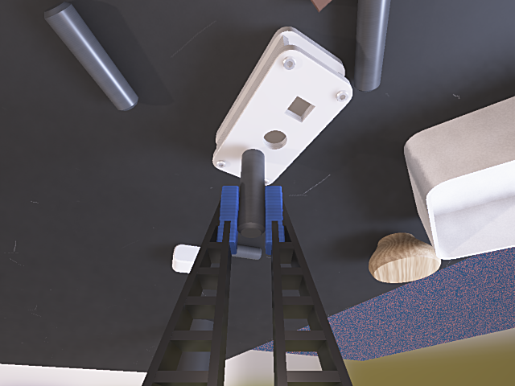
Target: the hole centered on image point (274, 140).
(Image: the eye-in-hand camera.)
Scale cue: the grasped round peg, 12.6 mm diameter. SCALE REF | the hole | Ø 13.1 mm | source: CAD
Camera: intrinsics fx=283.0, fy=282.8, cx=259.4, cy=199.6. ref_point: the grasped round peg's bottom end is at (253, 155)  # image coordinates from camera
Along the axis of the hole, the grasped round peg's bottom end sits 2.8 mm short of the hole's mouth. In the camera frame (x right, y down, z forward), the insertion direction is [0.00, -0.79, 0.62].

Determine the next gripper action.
Tilt the grasped round peg's tail end 2.2 degrees toward the camera, pivoting on its tip. Shift the grasped round peg 12 mm right and 8 mm toward the camera. Then slide it straight in.
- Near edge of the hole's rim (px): (275, 130)
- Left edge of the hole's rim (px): (262, 140)
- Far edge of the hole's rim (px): (274, 149)
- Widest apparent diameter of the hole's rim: 25 px
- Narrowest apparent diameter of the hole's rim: 19 px
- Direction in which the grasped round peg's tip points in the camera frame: [0.01, -0.81, 0.59]
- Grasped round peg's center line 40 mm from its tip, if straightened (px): (252, 214)
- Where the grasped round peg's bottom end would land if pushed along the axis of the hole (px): (253, 151)
